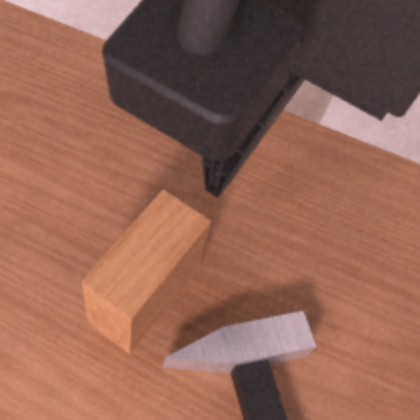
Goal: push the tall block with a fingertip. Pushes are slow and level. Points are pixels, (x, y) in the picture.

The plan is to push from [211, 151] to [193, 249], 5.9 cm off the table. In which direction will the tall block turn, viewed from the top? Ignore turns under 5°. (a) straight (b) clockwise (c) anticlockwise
b
